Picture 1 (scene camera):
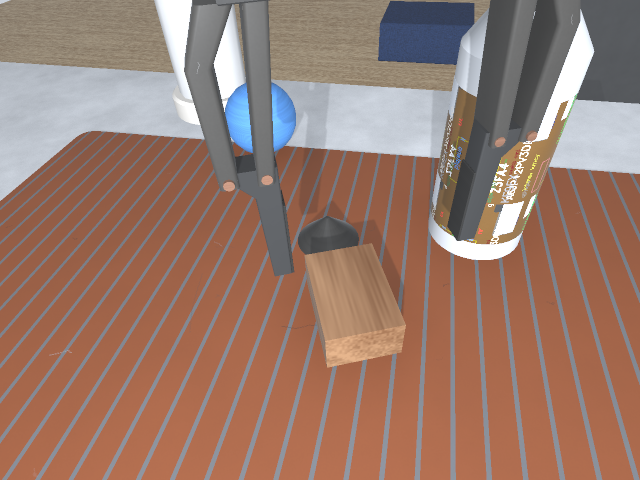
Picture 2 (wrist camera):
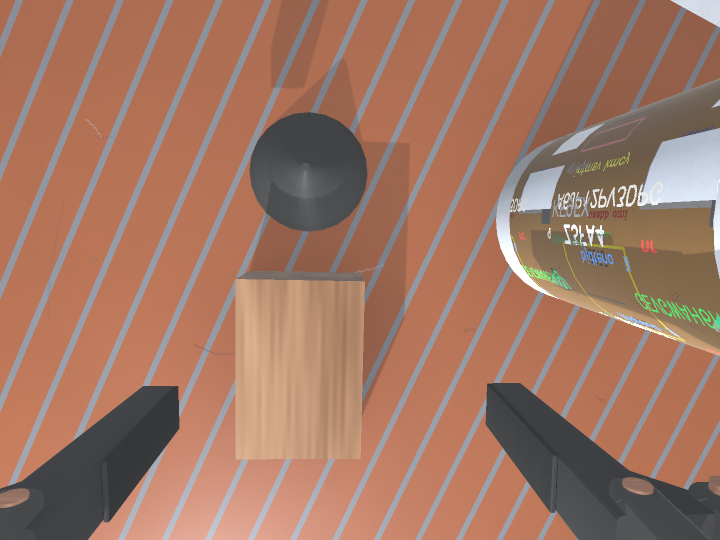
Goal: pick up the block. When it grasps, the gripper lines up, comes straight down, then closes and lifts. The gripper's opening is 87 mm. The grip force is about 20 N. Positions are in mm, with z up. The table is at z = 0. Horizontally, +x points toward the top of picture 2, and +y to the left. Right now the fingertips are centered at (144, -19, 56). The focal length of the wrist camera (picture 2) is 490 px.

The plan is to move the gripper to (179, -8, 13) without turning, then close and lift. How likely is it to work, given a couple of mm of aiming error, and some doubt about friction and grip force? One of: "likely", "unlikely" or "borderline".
borderline

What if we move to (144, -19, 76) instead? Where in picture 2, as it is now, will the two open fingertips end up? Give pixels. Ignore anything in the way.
(153, 438) and (510, 433)

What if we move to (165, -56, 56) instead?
(310, 332) and (614, 332)
